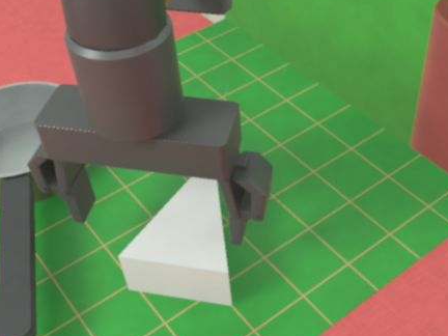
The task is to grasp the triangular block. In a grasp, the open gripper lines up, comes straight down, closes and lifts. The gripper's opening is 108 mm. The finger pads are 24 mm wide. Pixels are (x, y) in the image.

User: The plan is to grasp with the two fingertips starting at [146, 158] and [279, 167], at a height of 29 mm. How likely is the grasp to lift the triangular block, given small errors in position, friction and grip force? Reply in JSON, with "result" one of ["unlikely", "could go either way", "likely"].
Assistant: {"result": "could go either way"}
